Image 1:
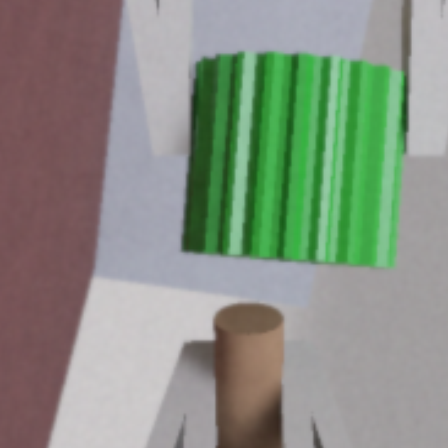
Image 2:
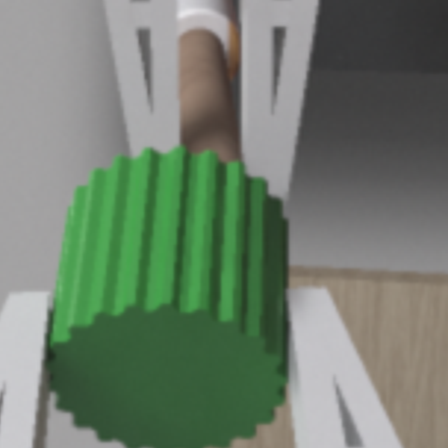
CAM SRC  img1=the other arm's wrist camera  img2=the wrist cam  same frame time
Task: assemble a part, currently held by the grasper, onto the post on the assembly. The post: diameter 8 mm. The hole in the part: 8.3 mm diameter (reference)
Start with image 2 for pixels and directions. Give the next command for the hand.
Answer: Swing the part's tail end 6° to the right and 26° toward the viewer, pivoting on its leading end. Move the part 4.3 mm to the right. Then slide it straight on.
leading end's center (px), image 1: [287, 260]
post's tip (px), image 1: [248, 318]
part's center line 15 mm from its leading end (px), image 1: [297, 125]
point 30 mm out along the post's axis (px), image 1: [248, 61]
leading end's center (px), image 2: [177, 226]
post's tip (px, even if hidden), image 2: [215, 204]
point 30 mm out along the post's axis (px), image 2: [227, 314]
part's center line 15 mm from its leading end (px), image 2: [168, 335]
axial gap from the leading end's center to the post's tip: 7.3 mm
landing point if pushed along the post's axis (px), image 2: [176, 203]
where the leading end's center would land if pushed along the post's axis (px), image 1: [286, 319]
